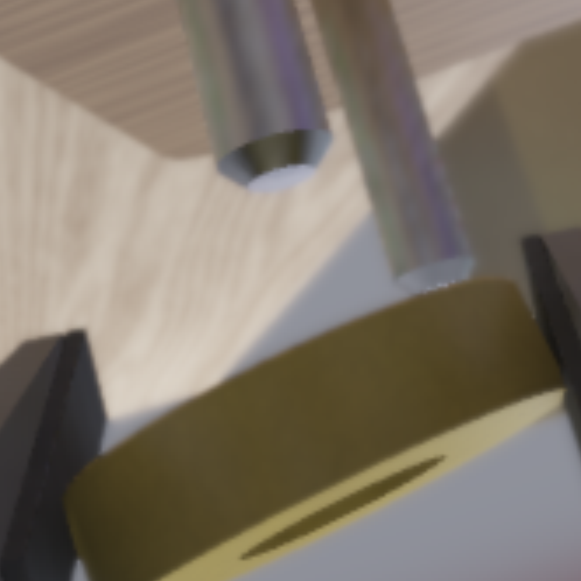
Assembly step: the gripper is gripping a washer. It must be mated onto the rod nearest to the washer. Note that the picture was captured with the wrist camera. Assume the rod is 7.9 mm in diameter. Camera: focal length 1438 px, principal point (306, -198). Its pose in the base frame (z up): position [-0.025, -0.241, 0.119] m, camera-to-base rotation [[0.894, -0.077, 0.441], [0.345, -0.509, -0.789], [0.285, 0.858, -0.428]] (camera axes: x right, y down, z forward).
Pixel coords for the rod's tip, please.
(281, 179)
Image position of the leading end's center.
(296, 391)
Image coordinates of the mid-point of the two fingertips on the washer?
(312, 325)
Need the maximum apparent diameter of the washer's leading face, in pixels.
505
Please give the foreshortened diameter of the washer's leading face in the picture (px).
77
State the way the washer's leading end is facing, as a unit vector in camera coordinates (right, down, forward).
[-0.41, -0.78, 0.47]
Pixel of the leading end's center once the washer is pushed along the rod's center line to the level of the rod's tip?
(243, 176)
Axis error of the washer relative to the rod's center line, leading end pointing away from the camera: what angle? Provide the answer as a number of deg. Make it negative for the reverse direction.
-1
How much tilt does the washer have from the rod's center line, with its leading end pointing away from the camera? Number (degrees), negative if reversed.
-1
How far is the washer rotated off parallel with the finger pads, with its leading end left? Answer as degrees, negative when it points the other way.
14
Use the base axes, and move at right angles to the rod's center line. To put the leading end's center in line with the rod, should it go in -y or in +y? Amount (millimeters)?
1.7 mm -y
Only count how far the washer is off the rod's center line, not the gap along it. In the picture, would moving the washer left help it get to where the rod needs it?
No
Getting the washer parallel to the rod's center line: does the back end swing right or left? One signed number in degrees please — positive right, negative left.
-9
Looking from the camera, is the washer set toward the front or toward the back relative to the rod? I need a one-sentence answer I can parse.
It is set toward the front.
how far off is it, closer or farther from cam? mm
closer, 2.8 mm
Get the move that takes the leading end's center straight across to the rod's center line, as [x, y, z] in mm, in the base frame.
[3.2, -1.7, 0.3]
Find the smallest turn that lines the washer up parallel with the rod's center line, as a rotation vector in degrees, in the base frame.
[2, -9, 1]
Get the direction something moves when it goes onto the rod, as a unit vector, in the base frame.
[0.06, -0.08, -1.00]
